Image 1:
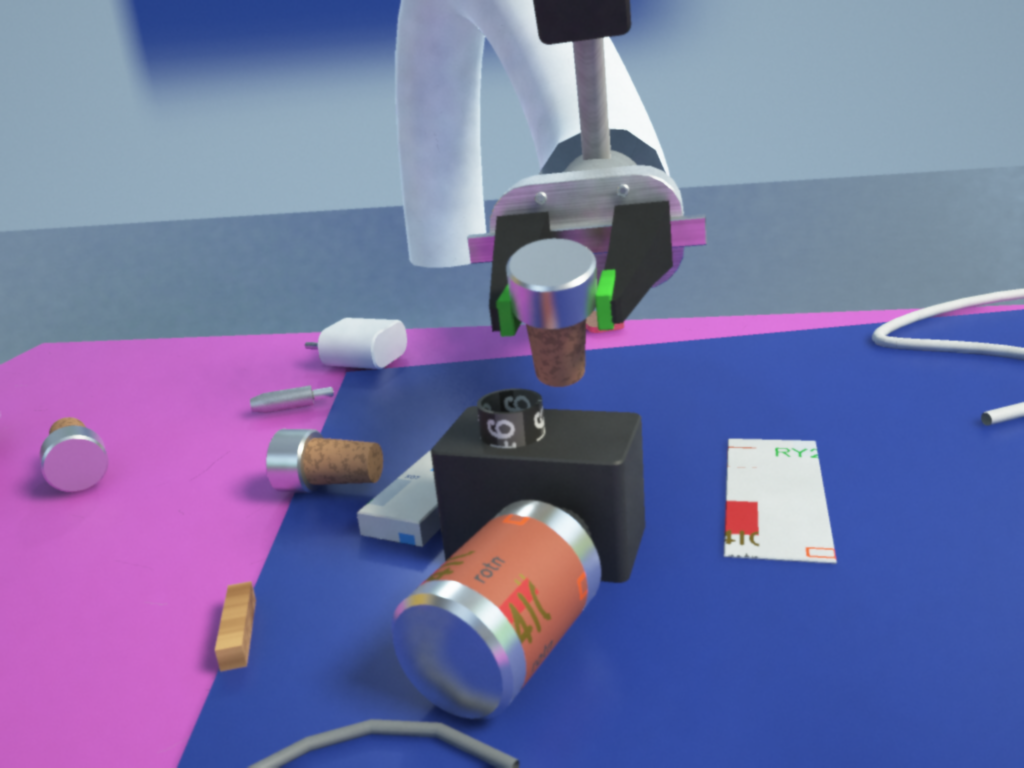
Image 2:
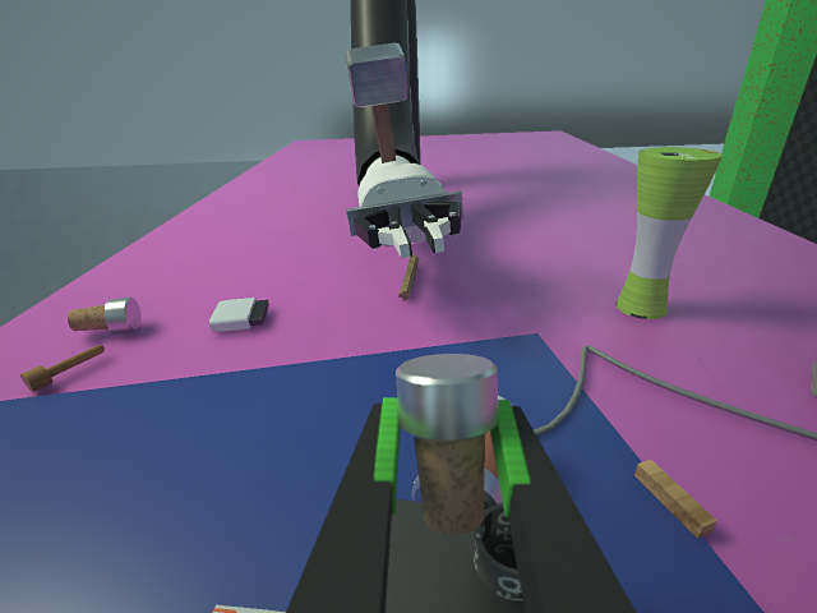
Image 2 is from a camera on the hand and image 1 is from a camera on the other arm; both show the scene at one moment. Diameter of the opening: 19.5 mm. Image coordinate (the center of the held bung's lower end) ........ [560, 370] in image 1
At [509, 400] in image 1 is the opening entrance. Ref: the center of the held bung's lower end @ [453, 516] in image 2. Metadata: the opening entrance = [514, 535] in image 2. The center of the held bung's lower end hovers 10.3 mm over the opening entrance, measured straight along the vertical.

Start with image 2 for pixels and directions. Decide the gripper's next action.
Tilt the held bung's back end 5.9° right and 20.2° towards the camera, pivoting on its tip. Shift the held bung 17.3 mm right and 4.3 mm away from the camera. Then push it straight in.
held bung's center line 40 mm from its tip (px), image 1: [551, 270]
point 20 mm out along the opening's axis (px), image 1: [504, 344]
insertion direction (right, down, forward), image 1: [0.09, 0.93, 0.36]
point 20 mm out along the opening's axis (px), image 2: [520, 489]
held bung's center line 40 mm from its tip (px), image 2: [446, 376]
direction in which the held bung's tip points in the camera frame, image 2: [0.06, 0.99, 0.13]
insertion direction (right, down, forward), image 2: [0.04, 0.88, 0.48]
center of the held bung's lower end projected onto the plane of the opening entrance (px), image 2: [452, 539]
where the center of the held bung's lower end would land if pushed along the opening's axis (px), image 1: [562, 398]
